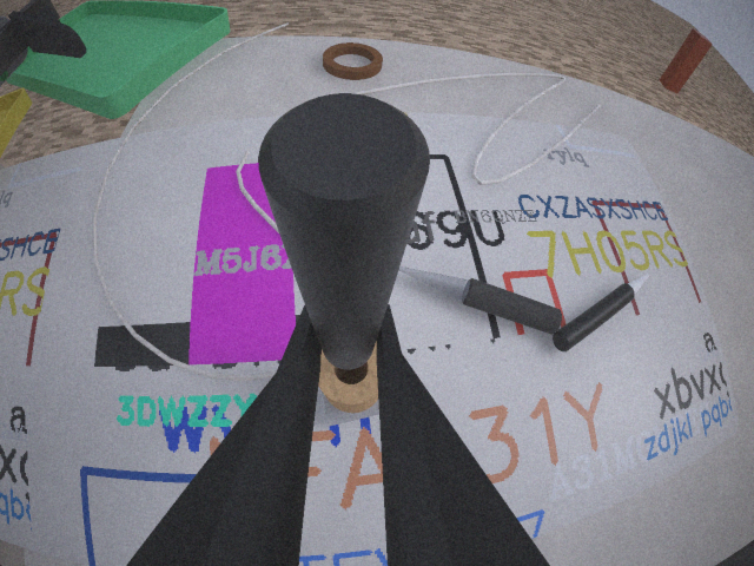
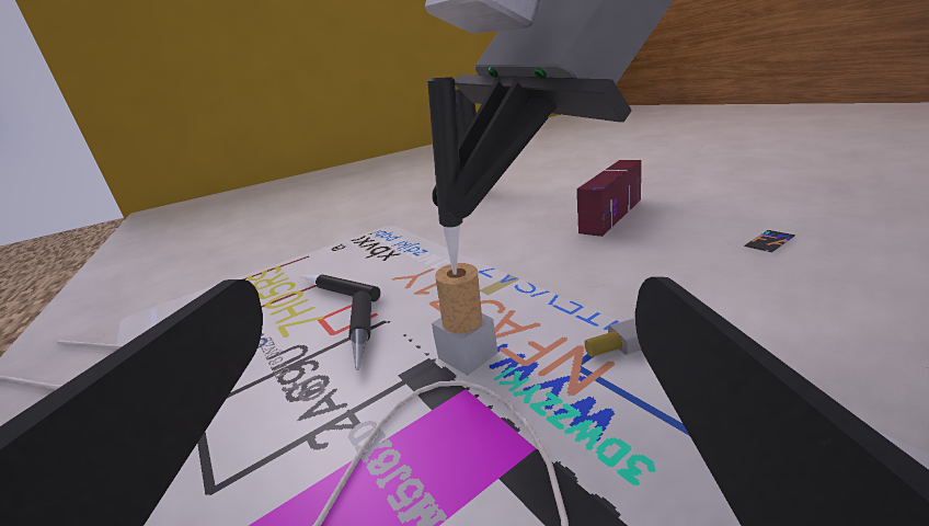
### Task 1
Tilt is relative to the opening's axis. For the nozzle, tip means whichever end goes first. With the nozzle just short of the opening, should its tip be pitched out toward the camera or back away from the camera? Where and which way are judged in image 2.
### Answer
Back away from the camera
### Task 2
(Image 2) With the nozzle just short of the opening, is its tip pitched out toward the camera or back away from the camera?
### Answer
Out toward the camera
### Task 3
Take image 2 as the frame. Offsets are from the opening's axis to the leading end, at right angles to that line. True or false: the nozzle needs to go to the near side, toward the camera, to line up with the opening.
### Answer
False
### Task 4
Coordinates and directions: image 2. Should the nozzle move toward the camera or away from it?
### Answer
away
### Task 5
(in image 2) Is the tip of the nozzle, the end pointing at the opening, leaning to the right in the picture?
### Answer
No
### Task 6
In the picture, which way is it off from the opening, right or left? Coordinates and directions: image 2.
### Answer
left
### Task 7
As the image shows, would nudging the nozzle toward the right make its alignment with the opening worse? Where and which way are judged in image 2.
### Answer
No
